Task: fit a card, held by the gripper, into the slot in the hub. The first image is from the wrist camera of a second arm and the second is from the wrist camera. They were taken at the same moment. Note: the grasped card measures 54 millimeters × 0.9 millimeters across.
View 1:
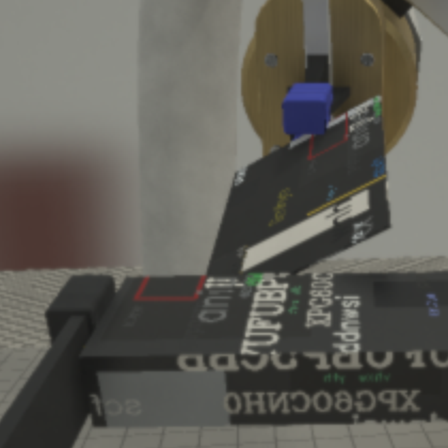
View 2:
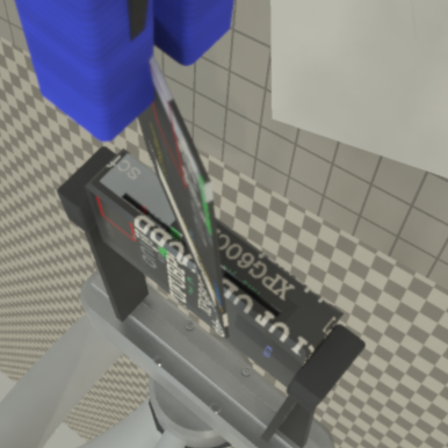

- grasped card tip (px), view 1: (288, 276)
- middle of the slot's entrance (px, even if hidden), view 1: (296, 289)
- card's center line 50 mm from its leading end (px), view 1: (300, 183)
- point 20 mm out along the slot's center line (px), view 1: (301, 253)
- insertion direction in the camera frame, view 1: [0.01, 0.45, -0.90]
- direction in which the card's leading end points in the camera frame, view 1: [0.01, 0.54, -0.84]
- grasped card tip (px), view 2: (188, 245)
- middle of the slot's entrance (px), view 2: (198, 252)
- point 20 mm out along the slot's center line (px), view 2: (198, 216)
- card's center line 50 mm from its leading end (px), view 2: (164, 148)
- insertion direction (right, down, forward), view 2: [0.01, 0.31, 0.95]
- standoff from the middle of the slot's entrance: 3.8 mm
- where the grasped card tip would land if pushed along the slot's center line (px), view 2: (188, 251)
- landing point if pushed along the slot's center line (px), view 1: (286, 283)
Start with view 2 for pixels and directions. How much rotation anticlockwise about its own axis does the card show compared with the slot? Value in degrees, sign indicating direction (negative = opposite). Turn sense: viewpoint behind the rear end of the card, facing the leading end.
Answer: -28
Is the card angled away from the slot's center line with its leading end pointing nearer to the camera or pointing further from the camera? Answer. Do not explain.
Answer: further
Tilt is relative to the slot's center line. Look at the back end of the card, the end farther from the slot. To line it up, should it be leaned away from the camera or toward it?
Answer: Away
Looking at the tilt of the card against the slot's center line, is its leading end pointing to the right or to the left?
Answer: right
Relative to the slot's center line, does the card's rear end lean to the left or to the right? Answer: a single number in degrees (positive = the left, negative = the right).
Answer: 4
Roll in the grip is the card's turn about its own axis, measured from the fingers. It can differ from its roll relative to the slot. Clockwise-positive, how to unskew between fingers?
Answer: -28°
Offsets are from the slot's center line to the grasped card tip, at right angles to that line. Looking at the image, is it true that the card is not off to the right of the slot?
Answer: Yes
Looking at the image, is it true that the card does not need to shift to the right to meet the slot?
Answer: No
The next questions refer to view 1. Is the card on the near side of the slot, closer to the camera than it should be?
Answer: Yes
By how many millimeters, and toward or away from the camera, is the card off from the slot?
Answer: 1.1 mm toward the camera.
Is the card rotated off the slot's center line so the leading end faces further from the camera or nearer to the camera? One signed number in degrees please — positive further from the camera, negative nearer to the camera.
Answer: 6
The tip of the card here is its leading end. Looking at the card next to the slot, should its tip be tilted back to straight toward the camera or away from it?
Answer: Its tip should be tilted back toward the camera.
